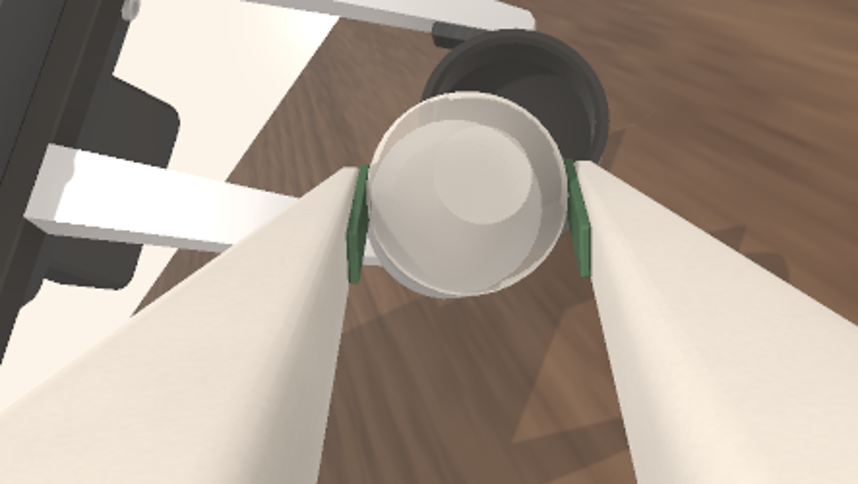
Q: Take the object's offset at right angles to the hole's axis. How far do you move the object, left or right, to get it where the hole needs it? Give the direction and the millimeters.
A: 9.4 mm right
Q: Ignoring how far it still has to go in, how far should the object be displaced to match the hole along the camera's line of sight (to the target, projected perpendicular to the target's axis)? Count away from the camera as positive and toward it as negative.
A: +17.0 mm
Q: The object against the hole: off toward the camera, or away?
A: toward the camera
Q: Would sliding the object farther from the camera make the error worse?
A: No
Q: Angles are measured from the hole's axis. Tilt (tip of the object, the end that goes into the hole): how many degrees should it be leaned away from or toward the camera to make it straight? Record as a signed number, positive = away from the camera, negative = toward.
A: -6°
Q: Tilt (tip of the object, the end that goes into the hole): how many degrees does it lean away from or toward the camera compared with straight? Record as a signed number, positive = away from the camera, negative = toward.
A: 6°
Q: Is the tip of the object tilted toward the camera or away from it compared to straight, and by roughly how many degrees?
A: Away from the camera, 6°
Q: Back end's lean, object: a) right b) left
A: a
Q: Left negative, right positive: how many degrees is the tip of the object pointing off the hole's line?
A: -8°
